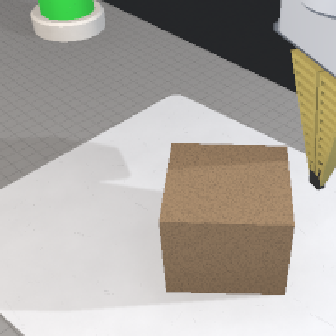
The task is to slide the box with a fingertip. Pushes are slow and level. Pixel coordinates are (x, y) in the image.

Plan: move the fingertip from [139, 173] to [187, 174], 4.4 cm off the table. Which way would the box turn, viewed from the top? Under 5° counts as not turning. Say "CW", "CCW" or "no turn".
CW
